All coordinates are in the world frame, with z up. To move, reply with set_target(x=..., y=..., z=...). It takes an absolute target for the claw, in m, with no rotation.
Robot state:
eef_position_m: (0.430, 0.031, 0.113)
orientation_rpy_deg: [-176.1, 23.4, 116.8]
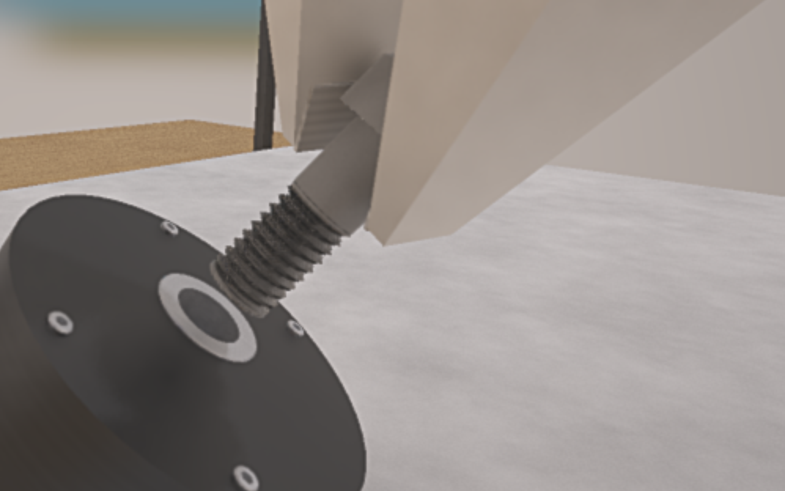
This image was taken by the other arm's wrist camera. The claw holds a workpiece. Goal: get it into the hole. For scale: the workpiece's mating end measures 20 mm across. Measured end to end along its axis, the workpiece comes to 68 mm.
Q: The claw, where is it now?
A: (0.430, 0.031, 0.113)
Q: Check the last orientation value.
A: [-176.1, 23.4, 116.8]
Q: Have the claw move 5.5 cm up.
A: set_target(x=0.430, y=0.031, z=0.168)
